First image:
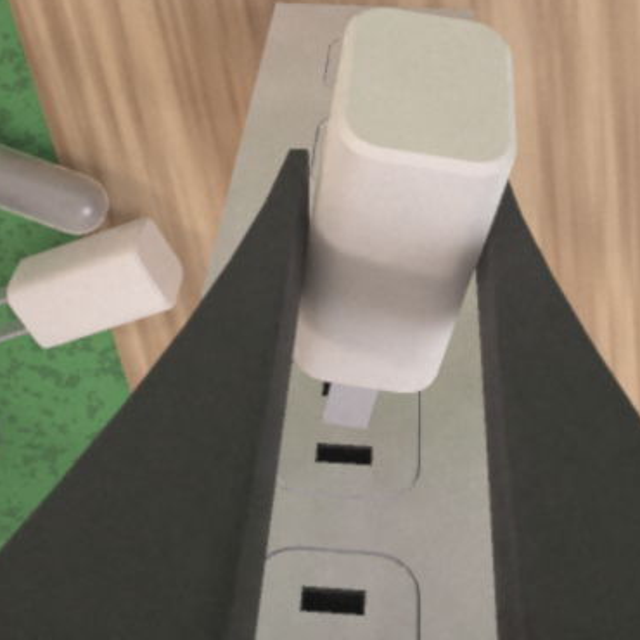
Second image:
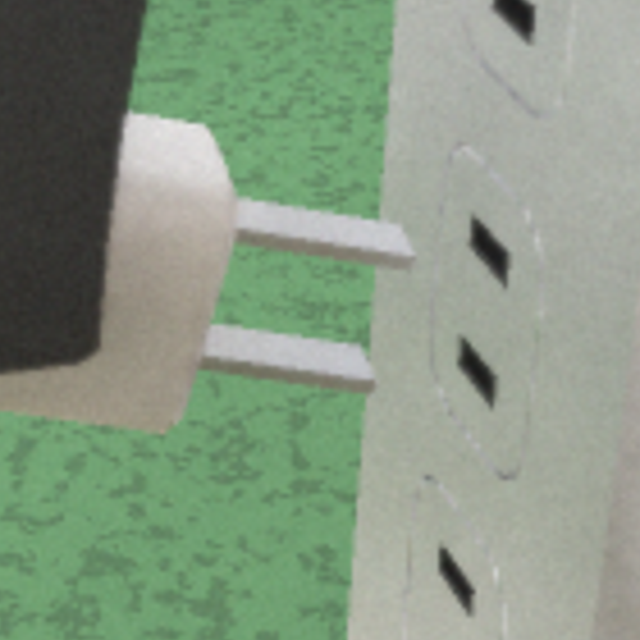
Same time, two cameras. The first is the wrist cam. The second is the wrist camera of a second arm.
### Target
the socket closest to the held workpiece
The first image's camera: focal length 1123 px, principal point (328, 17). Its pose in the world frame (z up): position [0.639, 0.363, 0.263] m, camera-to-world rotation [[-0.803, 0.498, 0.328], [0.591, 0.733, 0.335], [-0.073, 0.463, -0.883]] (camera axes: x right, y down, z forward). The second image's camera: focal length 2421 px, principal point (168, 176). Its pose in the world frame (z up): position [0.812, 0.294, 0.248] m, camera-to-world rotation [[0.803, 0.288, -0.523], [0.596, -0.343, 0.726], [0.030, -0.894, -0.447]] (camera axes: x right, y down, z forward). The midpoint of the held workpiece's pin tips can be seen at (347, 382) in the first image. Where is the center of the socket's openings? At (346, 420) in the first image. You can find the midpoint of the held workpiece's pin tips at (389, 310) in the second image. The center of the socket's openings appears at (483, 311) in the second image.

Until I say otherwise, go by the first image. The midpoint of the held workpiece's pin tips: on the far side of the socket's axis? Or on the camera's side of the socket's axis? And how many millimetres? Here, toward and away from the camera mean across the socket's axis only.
1 mm to the camera's side

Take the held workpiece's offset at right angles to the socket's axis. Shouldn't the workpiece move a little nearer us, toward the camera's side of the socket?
No

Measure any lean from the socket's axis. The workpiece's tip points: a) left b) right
a

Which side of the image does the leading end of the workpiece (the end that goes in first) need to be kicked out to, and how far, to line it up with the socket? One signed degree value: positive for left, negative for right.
-8°

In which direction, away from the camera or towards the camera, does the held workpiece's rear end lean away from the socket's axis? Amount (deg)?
13° towards

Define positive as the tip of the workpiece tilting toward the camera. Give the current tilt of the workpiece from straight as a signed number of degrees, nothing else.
-13
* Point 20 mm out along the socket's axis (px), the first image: (348, 321)
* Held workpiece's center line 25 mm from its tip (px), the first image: (374, 282)
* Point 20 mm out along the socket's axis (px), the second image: (275, 338)
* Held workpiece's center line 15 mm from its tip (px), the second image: (230, 285)
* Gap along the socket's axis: 9 mm
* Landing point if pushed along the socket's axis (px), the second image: (483, 298)
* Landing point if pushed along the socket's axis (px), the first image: (347, 427)
